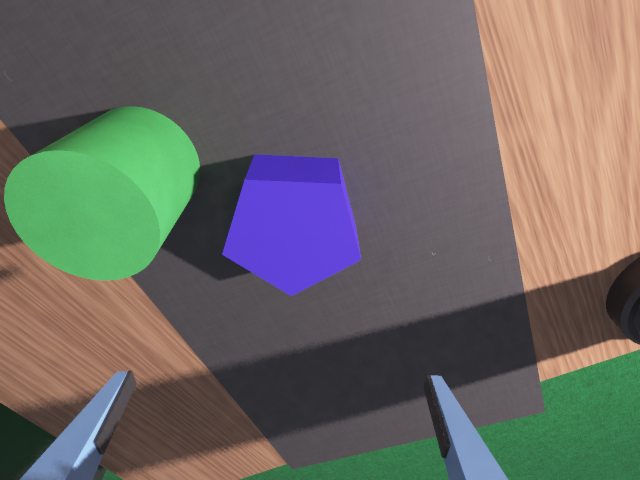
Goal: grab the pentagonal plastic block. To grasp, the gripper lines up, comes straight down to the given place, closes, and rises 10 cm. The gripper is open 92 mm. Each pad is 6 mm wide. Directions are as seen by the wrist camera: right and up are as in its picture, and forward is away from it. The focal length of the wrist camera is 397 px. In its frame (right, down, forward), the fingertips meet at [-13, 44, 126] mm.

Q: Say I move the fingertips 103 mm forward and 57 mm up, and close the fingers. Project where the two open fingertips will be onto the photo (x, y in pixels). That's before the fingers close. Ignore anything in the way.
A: [217, 216] and [376, 219]

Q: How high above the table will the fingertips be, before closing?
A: 31 mm

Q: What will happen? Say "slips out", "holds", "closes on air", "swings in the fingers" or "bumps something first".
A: holds
